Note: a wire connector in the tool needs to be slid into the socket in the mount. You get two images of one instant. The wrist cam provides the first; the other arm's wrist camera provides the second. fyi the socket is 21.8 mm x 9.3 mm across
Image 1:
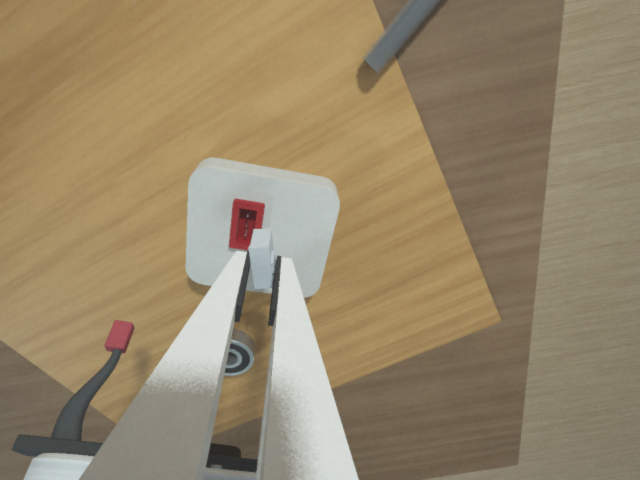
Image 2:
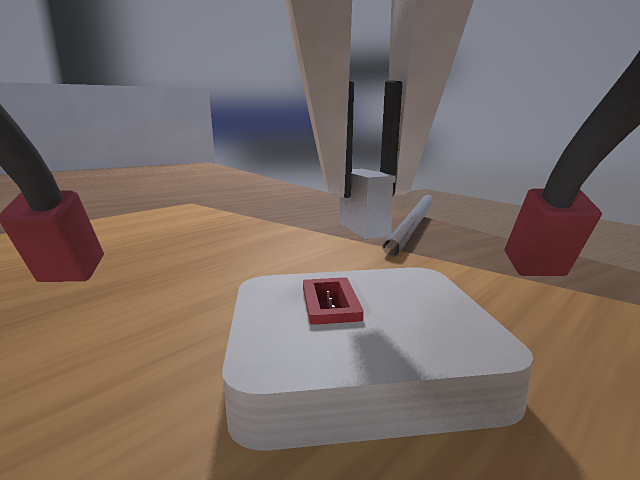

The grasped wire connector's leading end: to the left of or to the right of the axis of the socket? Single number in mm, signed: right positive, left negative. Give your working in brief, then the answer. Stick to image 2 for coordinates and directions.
Leading end at (363, 230), socket at (330, 294)
Gap along the axis ≈ 21.0 mm
Pushed straight in, it lands at (363, 289)
Its miss has a component of 32.6 px right
Scale that way ≈ 2.95 px/mm
Offset = 32.6 / 2.95 = 11.1 mm
Final answer: 11.1

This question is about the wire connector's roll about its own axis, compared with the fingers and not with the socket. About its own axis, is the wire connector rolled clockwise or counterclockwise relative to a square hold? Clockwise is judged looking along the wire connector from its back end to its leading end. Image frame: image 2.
Counterclockwise

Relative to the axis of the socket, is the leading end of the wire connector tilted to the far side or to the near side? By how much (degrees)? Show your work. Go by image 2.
If it were straight, the wire connector would be seen about 75° from end-on
It's seen about 75° from end-on
Its back end leans 75 - 75 = 0°
Final answer: 0°

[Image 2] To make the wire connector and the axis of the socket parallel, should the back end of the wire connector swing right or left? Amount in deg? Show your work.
Leading end at (363, 230)
10 mm back along its center line: (364, 200)
If it were straight, that would be at (364, 200)
The difference has a component of 0.0 px left
At about 3.11 px/mm, that's 0.0 / 3.11 = 0.0 mm
Its back end leans asin(0.0 / 10) = 0° that way
Final answer: 0°

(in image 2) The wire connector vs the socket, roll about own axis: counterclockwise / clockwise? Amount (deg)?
Counterclockwise, 13°

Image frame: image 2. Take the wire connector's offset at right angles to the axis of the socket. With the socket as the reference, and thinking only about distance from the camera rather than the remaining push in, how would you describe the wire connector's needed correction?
Closer to the camera

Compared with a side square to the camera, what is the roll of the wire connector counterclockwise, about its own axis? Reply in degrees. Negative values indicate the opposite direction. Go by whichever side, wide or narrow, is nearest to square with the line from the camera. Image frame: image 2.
26

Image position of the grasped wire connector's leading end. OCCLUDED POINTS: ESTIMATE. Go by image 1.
(264, 247)

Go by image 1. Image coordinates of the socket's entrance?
(246, 227)

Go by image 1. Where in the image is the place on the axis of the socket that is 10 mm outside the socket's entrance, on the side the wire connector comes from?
(243, 236)

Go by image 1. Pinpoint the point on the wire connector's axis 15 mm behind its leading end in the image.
(262, 264)

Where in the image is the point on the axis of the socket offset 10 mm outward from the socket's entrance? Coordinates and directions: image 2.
(330, 266)

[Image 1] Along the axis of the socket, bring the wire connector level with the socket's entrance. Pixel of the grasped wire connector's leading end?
(268, 226)

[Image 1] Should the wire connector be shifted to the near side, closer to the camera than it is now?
No

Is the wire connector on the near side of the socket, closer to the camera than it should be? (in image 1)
Yes

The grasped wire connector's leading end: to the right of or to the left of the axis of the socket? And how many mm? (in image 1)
Right, 11.5 mm

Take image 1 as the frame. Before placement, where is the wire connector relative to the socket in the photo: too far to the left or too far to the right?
It's too far to the right.
